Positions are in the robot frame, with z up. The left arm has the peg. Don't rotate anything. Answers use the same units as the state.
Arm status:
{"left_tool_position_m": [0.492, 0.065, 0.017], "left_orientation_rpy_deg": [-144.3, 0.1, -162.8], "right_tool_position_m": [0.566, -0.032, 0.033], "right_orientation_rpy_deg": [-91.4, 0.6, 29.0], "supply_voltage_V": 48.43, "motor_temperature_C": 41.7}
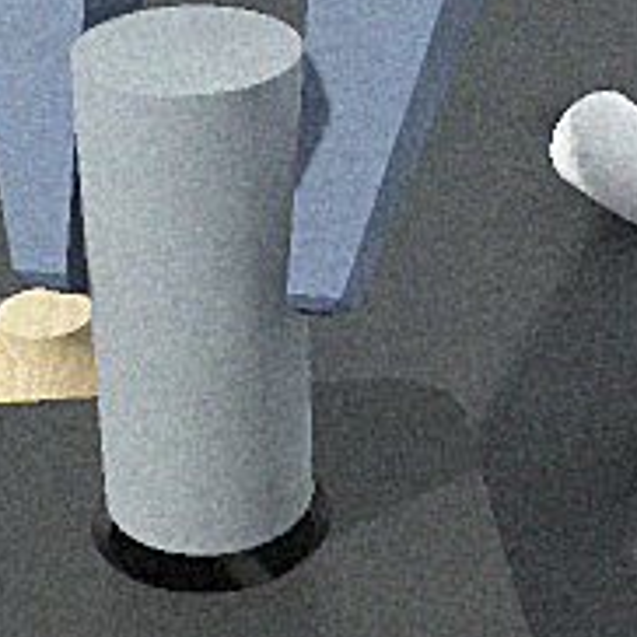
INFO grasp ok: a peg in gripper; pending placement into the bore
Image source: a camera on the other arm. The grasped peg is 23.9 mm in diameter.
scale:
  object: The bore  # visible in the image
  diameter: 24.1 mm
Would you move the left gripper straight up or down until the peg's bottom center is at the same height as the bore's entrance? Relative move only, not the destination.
[0.000, 0.000, -0.004]
